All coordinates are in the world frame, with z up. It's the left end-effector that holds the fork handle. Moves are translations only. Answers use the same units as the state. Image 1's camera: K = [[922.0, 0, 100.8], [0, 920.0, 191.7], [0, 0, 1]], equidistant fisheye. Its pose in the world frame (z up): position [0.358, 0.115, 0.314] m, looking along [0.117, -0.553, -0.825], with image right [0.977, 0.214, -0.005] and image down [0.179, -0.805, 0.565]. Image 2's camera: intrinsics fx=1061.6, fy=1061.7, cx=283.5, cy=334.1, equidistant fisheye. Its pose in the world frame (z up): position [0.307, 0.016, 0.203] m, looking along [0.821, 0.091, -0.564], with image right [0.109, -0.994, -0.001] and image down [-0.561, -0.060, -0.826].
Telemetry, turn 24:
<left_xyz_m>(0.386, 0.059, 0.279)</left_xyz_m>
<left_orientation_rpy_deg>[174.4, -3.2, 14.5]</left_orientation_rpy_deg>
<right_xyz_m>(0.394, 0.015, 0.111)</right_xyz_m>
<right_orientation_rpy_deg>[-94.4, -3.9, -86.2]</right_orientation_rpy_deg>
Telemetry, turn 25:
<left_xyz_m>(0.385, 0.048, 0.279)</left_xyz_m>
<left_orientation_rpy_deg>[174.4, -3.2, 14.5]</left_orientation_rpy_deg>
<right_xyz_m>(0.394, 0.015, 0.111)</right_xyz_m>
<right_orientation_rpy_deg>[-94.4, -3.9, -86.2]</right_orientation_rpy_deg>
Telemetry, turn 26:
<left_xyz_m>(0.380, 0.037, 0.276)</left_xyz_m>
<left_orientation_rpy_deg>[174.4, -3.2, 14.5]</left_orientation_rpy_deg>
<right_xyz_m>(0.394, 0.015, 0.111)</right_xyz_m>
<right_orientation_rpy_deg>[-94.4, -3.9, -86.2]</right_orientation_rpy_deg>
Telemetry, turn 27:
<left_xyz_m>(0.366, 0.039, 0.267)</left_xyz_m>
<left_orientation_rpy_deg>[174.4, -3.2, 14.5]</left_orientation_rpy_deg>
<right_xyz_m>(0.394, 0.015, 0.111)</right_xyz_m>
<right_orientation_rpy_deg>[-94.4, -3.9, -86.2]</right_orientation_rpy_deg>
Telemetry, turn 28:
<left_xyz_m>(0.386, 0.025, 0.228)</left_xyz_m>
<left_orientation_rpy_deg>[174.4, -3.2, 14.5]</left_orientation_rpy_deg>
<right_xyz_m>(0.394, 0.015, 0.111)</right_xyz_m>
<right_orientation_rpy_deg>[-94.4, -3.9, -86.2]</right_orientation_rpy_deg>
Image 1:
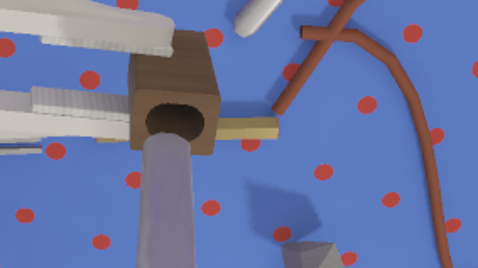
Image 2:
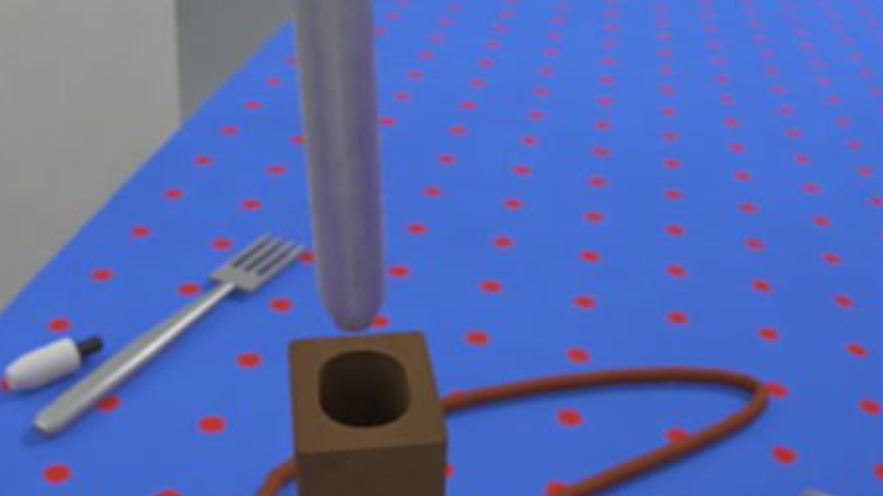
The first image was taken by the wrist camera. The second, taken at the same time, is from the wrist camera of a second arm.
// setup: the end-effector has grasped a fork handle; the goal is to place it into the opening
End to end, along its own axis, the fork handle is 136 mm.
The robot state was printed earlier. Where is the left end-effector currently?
(0.386, 0.025, 0.228)
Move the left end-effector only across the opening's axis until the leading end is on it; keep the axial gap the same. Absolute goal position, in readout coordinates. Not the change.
(0.389, 0.024, 0.228)
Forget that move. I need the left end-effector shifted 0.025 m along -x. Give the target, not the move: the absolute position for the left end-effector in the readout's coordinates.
(0.361, 0.025, 0.228)
